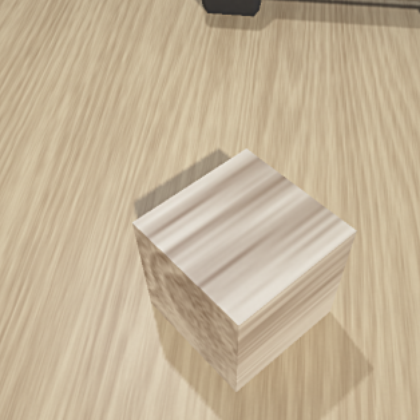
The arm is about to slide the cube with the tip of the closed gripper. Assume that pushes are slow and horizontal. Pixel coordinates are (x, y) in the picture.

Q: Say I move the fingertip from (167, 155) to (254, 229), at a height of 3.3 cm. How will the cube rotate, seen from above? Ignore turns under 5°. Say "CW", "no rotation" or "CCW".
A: CW
